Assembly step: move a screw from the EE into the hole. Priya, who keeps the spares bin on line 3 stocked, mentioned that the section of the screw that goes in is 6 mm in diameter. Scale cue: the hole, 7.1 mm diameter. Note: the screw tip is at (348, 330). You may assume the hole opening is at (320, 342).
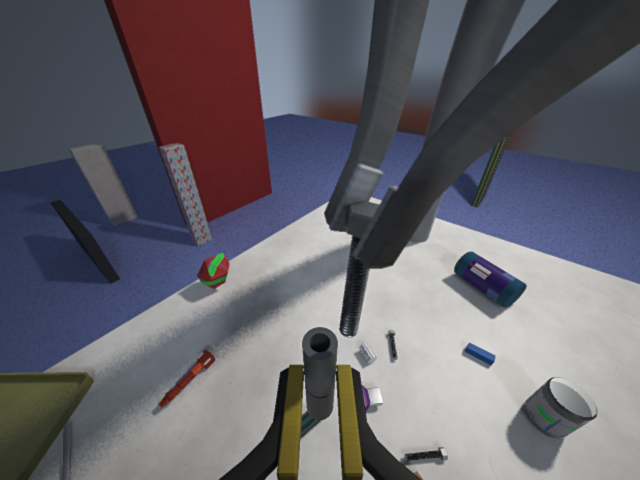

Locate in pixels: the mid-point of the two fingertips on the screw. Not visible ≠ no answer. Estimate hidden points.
(352, 243)
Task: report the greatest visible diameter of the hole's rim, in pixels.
21
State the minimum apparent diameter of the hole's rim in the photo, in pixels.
19
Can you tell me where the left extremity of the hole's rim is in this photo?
(309, 341)
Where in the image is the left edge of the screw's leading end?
(339, 329)
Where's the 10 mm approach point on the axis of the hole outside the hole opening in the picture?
(320, 324)
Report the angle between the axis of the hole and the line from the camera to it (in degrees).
32
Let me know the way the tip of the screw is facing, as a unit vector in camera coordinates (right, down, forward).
[-0.05, 0.85, 0.52]
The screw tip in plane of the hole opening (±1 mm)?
No
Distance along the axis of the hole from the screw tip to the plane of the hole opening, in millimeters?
8.0 mm
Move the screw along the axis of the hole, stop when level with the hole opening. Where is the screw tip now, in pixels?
(346, 344)
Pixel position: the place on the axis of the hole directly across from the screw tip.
(320, 328)
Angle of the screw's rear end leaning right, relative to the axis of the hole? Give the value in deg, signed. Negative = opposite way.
3
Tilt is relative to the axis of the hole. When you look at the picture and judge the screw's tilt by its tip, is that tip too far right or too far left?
The tip is too far left.
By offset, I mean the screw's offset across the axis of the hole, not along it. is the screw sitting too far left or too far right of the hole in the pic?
too far right
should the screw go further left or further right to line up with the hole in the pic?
further left
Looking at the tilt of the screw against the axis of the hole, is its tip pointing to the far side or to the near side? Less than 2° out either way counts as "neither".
Near side
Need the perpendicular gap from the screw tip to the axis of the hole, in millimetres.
8.9
